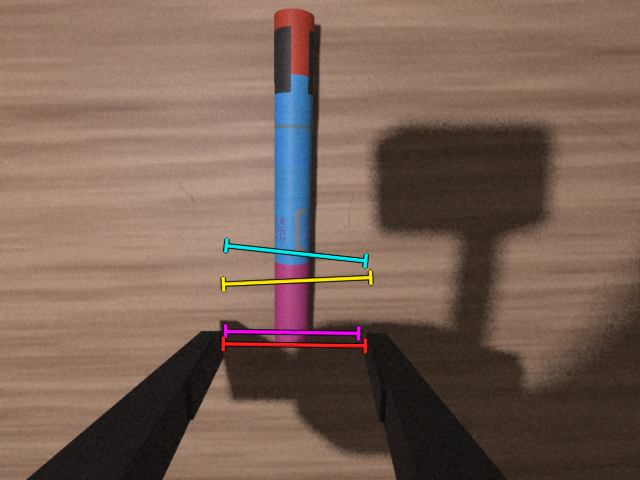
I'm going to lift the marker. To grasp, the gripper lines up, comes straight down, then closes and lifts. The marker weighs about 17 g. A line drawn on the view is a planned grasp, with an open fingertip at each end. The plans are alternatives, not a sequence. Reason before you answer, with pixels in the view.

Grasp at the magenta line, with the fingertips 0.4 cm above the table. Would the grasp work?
Open fingertips: [225, 331] and [358, 333]
Way in: clear.
The fingers overlap it by 1.2 cm from their tips.
Width at the pads: 1.5 cm
Once gripped, the pads press on it head-on.
Weight: about 17 g
Center of mass: [292, 195], 6.7 cm horizontally from the middle of where it's gripped
The pads can hold that.
Answer: Yes.

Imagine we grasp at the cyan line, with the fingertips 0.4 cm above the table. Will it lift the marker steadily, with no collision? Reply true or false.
Open fingertips: [226, 245] and [365, 260]
Way in: clear.
The fingers overlap it by 1.2 cm from their tips.
Width at the pads: 1.6 cm
Once gripped, the pads press on it head-on.
Weight: about 17 g
Center of mass: [292, 195], 2.8 cm horizontally from the middle of where it's gripped
The pads can hold that.
Answer: true
